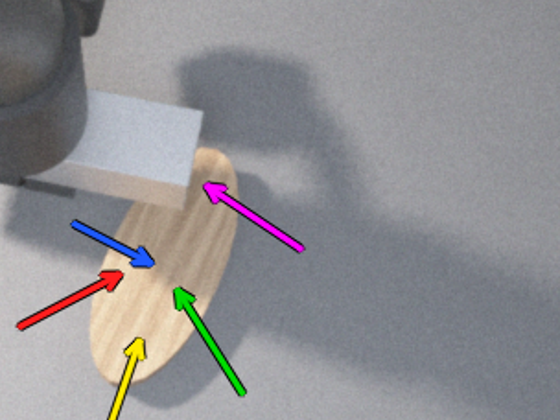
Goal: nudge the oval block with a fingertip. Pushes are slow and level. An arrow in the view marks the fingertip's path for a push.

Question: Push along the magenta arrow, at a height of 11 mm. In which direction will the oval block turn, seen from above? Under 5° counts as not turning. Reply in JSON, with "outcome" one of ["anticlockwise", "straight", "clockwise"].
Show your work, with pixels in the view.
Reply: The push goes from (300, 248) to (207, 186).
In the view, it goes mostly left.
The center of mass is at (163, 269).
The push's line passes above the center of mass.
Pushing left, above the center of mass, turns it counterclockwise.
Answer: {"outcome": "anticlockwise"}
